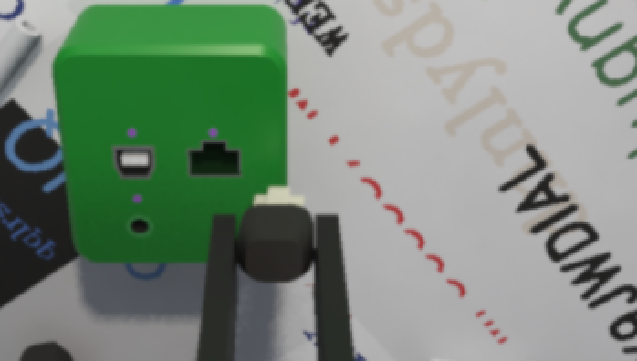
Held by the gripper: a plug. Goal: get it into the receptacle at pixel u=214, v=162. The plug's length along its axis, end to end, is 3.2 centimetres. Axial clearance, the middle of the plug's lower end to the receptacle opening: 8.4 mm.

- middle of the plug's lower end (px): (279, 208)
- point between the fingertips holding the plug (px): (275, 252)
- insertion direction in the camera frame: [-0.01, -0.42, 0.91]
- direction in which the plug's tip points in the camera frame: [0.02, -0.15, 0.99]
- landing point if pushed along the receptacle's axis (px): (279, 188)
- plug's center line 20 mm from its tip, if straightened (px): (279, 261)
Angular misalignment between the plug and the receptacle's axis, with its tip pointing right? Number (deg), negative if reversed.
3
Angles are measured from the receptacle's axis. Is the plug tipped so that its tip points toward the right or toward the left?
Its tip points toward the right.
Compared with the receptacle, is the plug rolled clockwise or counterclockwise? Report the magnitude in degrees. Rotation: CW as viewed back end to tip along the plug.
0°
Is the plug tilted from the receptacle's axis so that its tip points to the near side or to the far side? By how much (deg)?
16° to the far side
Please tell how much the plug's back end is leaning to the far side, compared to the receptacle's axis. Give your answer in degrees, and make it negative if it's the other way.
-16
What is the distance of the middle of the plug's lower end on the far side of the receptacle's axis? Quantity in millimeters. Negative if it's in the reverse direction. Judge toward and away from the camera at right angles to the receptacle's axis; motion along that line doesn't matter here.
7
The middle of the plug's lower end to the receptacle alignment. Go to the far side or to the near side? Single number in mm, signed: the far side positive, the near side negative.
-7
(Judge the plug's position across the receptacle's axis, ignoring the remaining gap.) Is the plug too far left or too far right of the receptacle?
right
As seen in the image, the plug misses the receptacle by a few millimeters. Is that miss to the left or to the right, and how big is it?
To the right, 16 mm
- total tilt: 16°
